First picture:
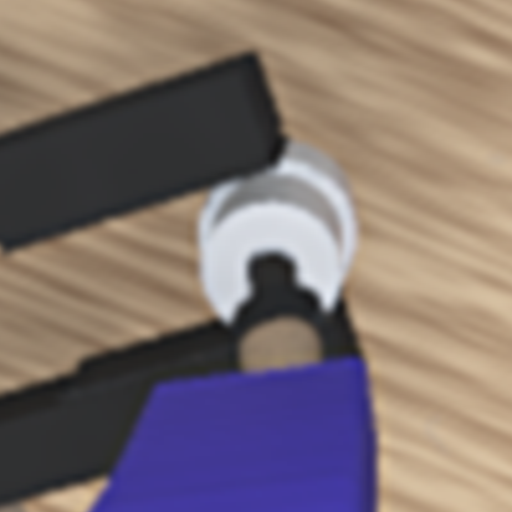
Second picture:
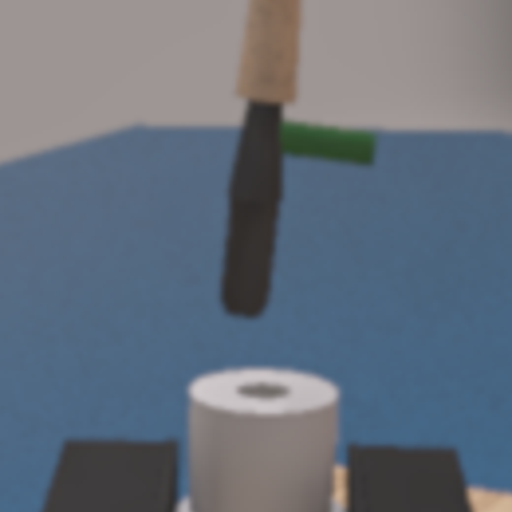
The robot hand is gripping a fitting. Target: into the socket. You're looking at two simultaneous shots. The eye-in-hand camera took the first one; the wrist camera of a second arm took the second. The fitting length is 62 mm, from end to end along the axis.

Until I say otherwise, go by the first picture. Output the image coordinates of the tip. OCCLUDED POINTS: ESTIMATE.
(272, 268)
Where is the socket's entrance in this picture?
(271, 270)
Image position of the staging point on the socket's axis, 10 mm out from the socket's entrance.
(266, 299)
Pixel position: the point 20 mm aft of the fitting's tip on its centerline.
(279, 343)
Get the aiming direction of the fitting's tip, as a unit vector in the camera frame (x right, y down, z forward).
[-0.07, -0.43, 0.90]
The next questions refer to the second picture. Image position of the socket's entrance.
(264, 390)
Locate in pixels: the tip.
(242, 314)
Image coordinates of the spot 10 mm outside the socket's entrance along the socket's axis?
(266, 297)
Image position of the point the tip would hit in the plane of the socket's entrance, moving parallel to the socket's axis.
(241, 386)
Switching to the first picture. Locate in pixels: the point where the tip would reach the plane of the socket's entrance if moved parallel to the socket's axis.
(276, 247)
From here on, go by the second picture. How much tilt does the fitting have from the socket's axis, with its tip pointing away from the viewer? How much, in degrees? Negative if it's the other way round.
-3
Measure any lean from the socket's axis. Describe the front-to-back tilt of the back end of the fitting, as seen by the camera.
Leaning away from the camera
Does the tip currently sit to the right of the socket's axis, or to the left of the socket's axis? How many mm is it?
left, 2 mm
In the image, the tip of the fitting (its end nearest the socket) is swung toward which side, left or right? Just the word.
left
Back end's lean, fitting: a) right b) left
a
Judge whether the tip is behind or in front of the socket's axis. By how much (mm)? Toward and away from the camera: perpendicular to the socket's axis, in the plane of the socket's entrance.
behind, 1 mm
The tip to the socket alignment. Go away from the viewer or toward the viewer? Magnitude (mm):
toward, 1 mm
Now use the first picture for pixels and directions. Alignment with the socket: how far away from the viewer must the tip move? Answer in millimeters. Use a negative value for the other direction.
+3
